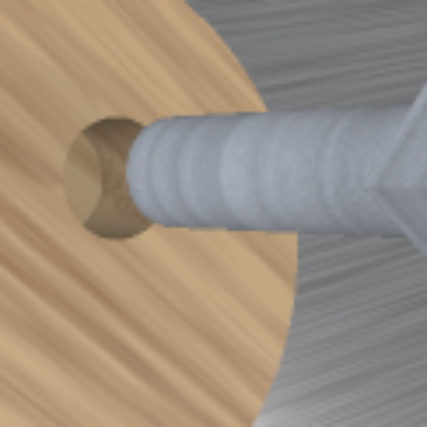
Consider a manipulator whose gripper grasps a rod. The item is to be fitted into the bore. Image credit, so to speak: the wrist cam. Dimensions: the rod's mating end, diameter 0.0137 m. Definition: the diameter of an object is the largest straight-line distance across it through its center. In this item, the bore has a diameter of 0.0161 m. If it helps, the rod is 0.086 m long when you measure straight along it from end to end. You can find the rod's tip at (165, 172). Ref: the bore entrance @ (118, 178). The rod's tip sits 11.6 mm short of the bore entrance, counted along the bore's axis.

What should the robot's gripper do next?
It's lined up and straight, so guide it straight in.

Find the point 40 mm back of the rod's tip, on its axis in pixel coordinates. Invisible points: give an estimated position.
(379, 171)

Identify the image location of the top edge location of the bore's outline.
(117, 116)

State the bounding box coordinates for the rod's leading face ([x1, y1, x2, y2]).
[132, 133, 198, 211]

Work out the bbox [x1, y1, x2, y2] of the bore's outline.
[63, 116, 170, 240]

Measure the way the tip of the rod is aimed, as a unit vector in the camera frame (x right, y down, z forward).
[-0.68, -0.01, 0.73]

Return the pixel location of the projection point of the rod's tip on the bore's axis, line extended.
(167, 177)

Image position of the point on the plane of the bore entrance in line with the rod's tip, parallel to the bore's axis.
(116, 172)

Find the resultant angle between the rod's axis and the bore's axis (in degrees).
0 deg
